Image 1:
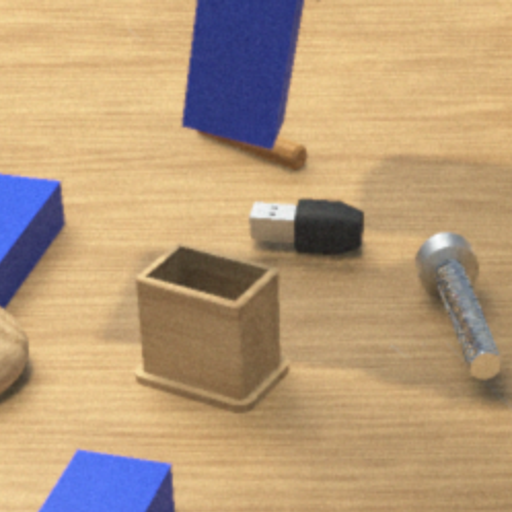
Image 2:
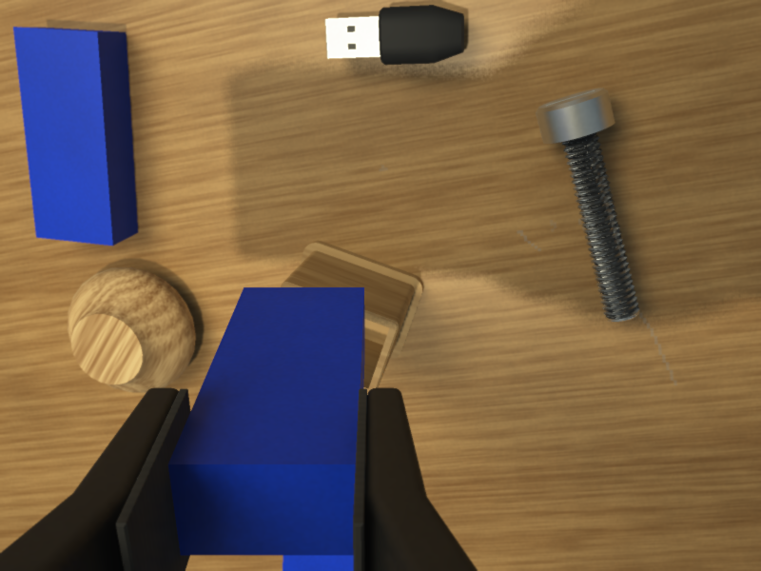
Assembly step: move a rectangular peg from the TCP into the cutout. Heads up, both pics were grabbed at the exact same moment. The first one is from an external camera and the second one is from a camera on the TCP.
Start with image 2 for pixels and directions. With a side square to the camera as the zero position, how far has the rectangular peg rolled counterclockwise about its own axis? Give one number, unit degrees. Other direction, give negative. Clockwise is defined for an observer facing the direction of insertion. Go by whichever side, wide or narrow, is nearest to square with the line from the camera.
13

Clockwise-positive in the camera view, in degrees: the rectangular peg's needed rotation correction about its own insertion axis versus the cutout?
17°

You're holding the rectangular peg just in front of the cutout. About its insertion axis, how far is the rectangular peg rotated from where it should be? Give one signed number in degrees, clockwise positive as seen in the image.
-17°

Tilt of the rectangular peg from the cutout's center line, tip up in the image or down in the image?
up

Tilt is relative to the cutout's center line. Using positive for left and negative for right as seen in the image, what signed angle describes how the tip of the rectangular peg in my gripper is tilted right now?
10°

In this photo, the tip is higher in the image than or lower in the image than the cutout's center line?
higher

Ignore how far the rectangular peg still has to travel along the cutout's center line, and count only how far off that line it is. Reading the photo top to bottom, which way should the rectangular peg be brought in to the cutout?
Toward the bottom
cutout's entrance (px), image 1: (207, 273)
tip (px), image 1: (233, 123)
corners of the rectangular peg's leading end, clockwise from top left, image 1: (195, 98), (284, 120), (272, 149), (181, 126)
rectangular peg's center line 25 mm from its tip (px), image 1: (248, 22)
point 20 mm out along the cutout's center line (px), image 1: (203, 193)
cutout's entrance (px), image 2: (328, 340)
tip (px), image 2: (305, 321)
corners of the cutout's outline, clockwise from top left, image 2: (287, 290), (389, 327), (368, 388), (270, 352)
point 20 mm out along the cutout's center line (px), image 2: (303, 380)
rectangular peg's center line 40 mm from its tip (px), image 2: (276, 459)
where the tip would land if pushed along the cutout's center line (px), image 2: (343, 271)
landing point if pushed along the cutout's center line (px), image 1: (237, 240)

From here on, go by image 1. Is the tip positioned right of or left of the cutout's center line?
right

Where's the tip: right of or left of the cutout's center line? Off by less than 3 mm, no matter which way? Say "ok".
right

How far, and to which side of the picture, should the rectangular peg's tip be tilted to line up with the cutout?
9° to the right

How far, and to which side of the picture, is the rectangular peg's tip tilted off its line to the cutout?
9° to the left
